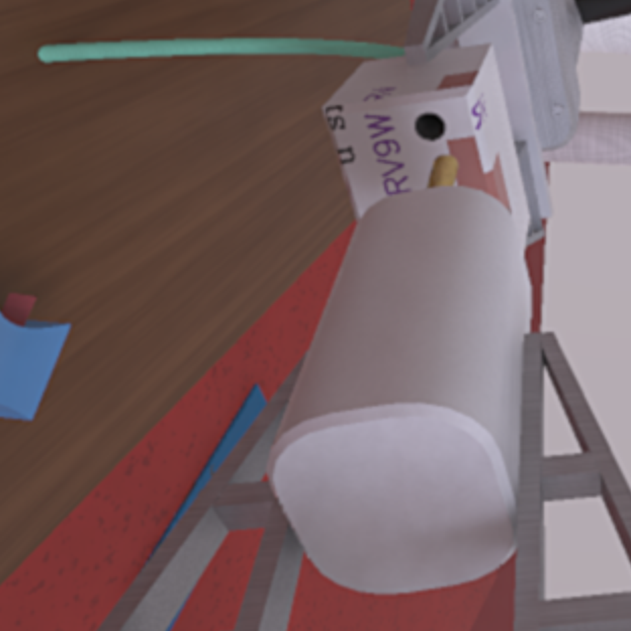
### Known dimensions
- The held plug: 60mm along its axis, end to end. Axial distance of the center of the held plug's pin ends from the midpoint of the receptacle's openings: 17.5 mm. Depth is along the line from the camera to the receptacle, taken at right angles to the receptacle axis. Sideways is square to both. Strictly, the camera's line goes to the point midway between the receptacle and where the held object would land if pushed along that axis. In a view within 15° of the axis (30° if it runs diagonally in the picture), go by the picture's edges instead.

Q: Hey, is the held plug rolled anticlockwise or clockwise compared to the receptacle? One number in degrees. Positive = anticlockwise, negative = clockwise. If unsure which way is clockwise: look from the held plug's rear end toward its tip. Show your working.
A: Across its tip, its midline runs from [446, 208] to [469, 205]
Matched to the receptacle, that would run from [446, 208] to [469, 204]
So it's rolled about 1° clockwise
Final answer: -1

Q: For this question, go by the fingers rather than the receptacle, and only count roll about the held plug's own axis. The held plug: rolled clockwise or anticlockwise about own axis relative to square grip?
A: anticlockwise

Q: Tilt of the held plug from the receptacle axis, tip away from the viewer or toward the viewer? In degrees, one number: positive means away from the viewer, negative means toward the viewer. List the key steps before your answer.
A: Tip at [458, 206]
50 mm back along its center line: [413, 436]
If it were straight, that would be at [388, 405]
The difference has a component of 25.4 px away from the viewer
At about 6.38 px/mm, that's 25.4 / 6.38 = 4.0 mm
Its rear end leans asin(4.0 / 50) = 5° that way, so its tip points toward the viewer
Final answer: -5

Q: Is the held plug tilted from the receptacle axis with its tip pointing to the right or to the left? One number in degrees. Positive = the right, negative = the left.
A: -5

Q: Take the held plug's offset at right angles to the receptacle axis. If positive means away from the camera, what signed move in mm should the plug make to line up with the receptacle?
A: +3.2 mm

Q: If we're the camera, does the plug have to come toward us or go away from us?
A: away from us

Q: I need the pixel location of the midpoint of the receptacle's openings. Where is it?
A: [441, 168]

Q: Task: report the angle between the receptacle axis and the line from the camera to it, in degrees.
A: 28

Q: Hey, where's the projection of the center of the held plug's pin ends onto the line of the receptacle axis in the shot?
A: [422, 210]

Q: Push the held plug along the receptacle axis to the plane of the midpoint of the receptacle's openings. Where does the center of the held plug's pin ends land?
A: [472, 165]
